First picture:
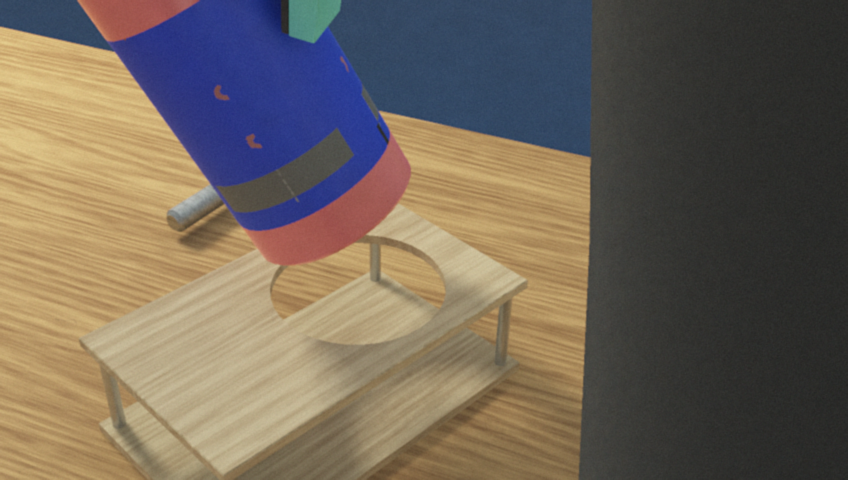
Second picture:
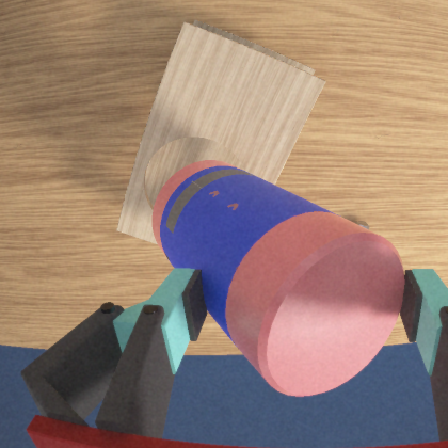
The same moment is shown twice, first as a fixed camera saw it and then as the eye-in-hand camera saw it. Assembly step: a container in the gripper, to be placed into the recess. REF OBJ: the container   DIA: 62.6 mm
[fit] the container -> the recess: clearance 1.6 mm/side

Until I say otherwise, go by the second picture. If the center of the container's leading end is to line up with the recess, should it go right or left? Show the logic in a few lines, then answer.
Leading end at (205, 215), recess at (195, 187)
Gap along the axis ≈ 29.6 mm
Pushed straight in, it lands at (210, 191)
Its miss has a component of 15.3 px right
Scale that way ≈ 1.61 px/mm
Offset = 15.3 / 1.61 = 9.5 mm
Answer: left

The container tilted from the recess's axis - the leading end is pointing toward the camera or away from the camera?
away

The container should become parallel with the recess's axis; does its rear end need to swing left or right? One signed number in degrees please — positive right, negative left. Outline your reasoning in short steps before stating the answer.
Leading end at (205, 215)
50 mm back along its center line: (246, 248)
If it were straight, that would be at (195, 269)
The difference has a component of 45.5 px right
At about 2.21 px/mm, that's 45.5 / 2.21 = 20.6 mm
Its rear end leans asin(20.6 / 50) = 24° that way, so its leading end points left
Answer: -24
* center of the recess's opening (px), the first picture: (358, 285)
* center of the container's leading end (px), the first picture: (337, 211)
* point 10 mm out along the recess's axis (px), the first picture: (358, 264)
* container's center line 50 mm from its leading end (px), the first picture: (263, 98)
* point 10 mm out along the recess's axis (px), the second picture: (193, 195)
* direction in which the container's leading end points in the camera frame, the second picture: [-0.59, -0.32, 0.75]
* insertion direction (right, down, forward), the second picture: [-0.13, -0.50, 0.86]
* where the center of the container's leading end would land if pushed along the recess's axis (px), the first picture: (340, 275)

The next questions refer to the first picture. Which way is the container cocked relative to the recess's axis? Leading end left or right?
right

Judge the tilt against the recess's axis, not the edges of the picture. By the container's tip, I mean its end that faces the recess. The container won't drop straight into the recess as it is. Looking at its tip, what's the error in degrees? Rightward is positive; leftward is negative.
+28°
